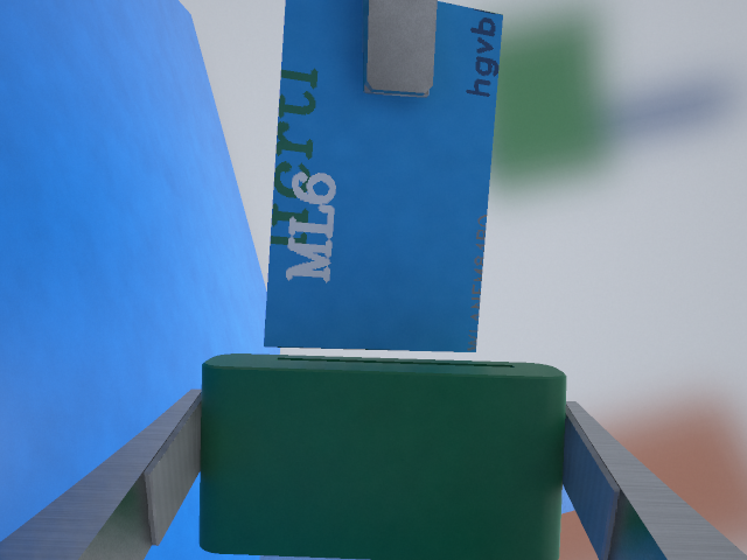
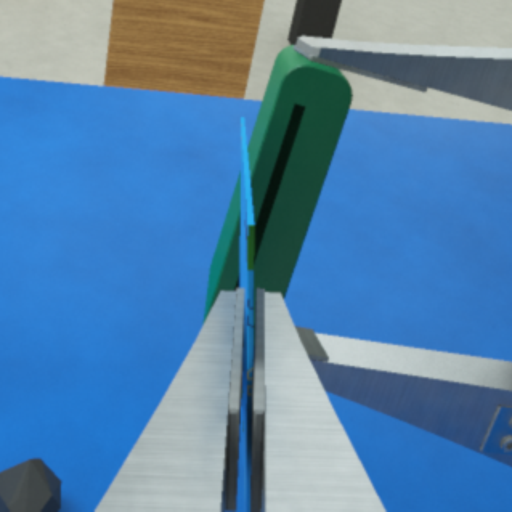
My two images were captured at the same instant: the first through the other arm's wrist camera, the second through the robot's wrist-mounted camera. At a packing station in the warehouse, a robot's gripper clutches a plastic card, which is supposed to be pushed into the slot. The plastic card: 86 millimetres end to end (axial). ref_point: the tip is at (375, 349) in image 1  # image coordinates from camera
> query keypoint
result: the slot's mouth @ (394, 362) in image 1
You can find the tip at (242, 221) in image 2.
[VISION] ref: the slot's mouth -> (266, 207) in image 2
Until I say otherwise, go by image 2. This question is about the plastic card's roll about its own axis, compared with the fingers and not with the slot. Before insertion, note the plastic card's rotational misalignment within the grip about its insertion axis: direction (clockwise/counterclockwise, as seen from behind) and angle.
Counterclockwise, 2°

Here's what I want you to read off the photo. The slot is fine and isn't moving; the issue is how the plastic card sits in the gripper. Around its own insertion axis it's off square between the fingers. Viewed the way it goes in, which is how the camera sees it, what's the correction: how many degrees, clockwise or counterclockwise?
2 degrees clockwise

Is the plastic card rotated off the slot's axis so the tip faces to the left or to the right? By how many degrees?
Left, 1°

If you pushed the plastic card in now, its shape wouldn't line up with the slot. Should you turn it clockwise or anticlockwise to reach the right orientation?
Turn it clockwise.

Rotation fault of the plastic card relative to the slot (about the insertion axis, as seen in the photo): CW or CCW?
CCW

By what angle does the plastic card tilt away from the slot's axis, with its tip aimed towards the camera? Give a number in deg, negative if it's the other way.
-2

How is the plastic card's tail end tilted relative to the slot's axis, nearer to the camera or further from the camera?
Nearer

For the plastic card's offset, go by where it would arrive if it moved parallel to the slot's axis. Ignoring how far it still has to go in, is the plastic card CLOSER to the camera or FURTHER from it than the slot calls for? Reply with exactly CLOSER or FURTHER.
FURTHER

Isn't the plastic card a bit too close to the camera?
No
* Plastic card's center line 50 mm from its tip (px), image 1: (389, 145)
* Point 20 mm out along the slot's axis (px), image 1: (397, 278)
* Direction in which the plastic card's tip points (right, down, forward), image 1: [-0.07, 1.00, 0.04]
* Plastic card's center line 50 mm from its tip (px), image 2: (245, 302)
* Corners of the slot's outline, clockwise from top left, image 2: (294, 103), (305, 106), (240, 305), (230, 302)
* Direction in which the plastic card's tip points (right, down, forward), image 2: [-0.02, -0.19, 0.98]
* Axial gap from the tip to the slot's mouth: 2.1 mm
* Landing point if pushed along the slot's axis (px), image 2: (242, 218)
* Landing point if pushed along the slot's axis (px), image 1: (374, 358)

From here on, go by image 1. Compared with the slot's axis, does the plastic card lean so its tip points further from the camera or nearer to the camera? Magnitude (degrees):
0°

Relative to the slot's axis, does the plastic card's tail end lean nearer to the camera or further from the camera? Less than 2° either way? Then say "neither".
neither
